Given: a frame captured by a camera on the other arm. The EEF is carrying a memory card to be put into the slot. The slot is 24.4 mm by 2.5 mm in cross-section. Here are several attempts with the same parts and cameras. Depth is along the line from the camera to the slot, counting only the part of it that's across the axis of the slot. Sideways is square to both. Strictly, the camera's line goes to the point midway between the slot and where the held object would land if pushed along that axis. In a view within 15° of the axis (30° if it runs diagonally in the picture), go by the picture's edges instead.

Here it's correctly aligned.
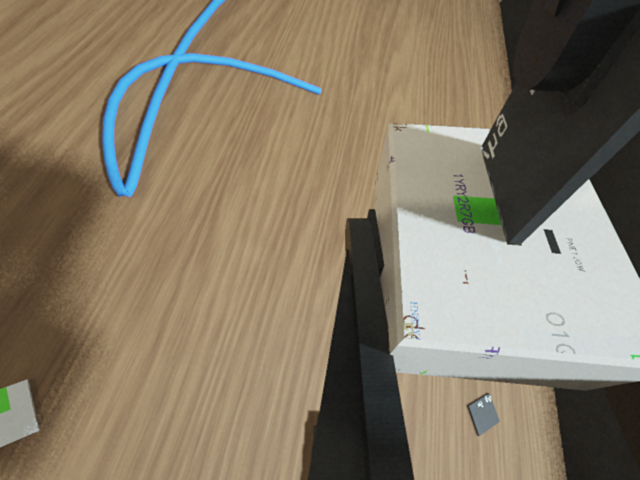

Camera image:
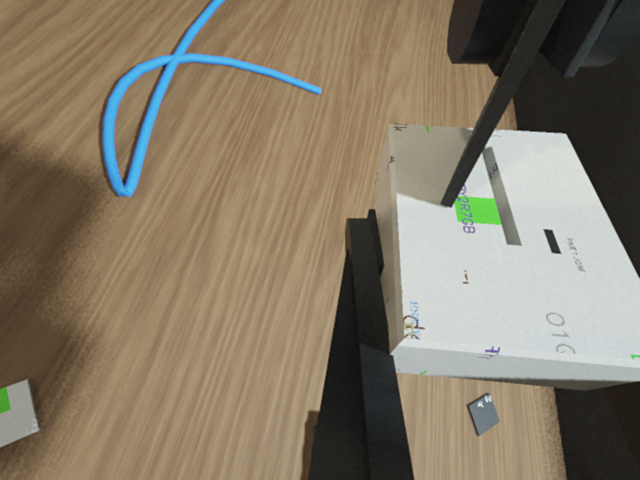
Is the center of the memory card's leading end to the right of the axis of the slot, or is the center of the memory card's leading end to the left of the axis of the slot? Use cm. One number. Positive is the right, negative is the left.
-0.8

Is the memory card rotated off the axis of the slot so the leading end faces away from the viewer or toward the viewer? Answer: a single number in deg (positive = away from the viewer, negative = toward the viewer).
1

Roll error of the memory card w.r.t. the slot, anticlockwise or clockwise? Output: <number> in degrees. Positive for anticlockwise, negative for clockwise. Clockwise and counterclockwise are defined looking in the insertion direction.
-24
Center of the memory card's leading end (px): (463, 164)

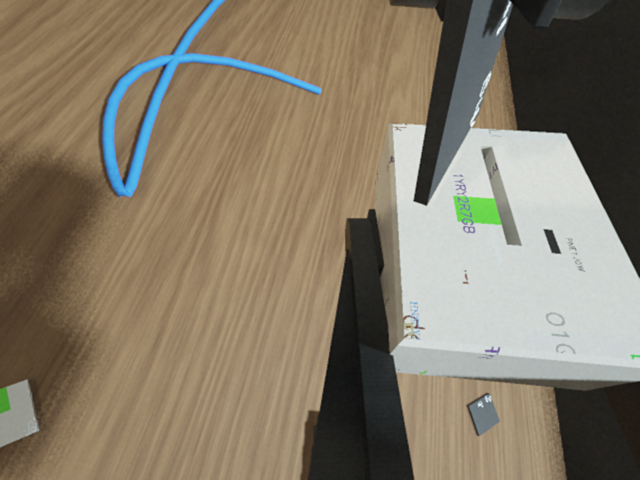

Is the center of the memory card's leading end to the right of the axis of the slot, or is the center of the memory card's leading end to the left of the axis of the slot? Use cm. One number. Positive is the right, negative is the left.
-1.0

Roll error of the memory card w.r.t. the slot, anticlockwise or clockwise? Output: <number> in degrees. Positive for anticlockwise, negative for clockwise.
-27
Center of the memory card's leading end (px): (448, 155)

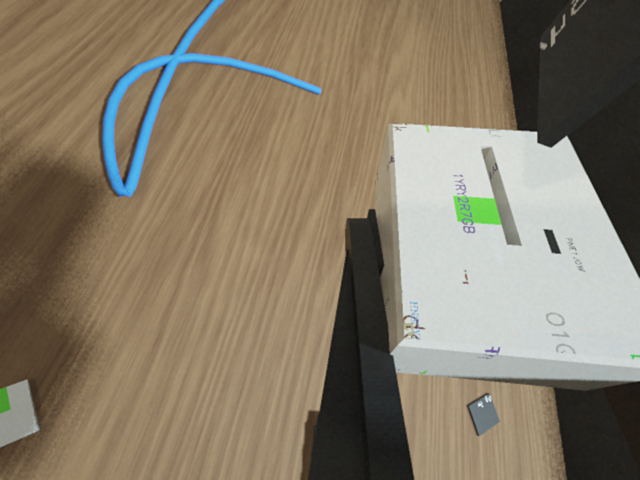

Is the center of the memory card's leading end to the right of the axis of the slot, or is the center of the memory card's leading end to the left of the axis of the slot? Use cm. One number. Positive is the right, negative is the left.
-0.3

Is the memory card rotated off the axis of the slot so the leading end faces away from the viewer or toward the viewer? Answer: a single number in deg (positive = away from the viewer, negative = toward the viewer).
3

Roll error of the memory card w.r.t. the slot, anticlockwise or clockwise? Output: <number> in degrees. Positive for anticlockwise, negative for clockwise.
-12
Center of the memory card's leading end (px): (544, 87)

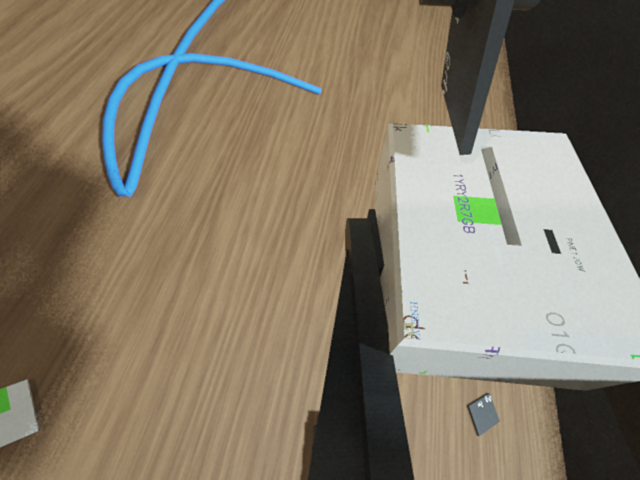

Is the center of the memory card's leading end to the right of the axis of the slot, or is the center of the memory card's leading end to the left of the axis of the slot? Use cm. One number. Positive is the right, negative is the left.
-1.4

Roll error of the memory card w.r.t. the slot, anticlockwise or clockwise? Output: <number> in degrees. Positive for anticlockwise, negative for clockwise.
1
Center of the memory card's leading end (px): (454, 117)

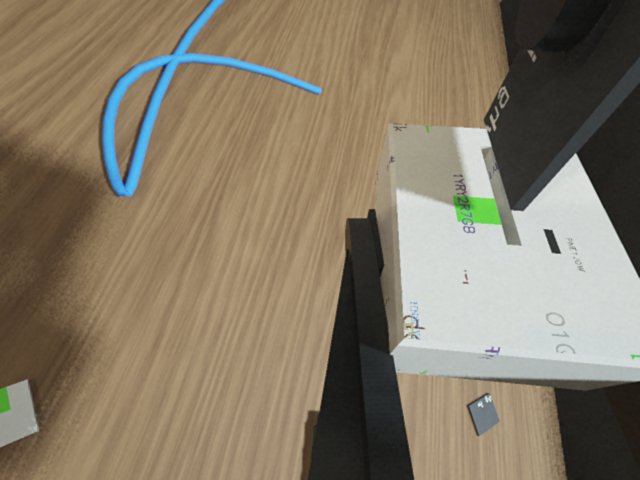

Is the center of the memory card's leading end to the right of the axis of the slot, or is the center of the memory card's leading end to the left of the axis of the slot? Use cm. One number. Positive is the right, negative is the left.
-0.3

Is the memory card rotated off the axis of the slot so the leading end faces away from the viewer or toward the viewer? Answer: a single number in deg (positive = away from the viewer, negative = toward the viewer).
0

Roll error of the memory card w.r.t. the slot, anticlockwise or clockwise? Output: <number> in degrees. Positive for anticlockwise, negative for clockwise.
0
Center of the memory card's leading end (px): (500, 161)

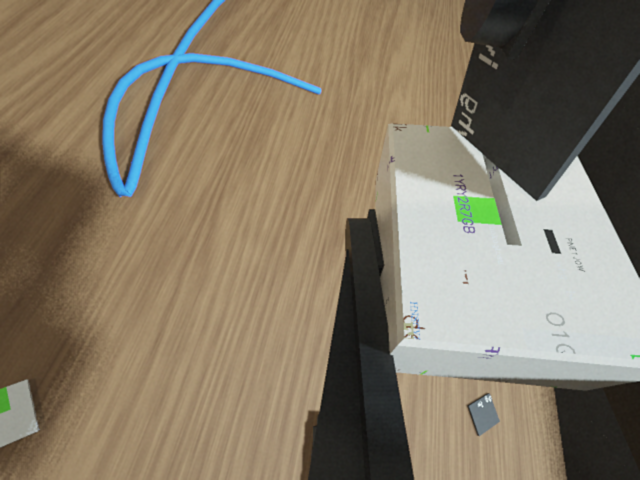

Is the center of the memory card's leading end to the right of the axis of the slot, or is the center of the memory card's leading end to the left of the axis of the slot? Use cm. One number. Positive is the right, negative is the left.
-0.4

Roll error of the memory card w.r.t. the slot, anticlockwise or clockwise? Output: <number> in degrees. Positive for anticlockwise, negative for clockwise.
29
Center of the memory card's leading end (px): (493, 158)

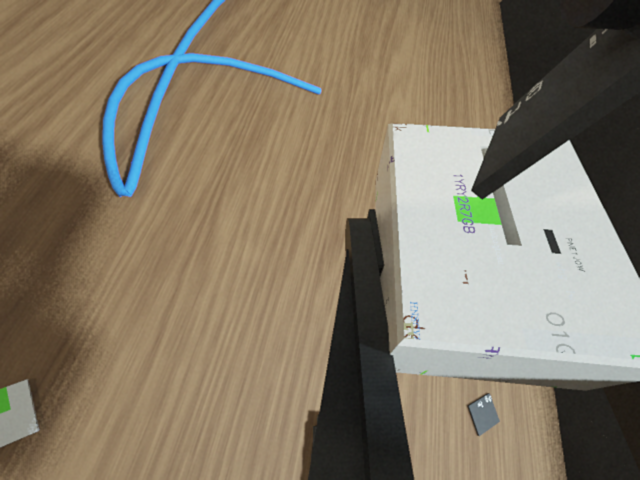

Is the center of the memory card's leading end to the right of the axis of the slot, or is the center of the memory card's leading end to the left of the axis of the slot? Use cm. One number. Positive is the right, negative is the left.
-0.4

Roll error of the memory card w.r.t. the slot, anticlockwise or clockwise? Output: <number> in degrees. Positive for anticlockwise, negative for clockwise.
-27
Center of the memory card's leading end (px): (491, 153)
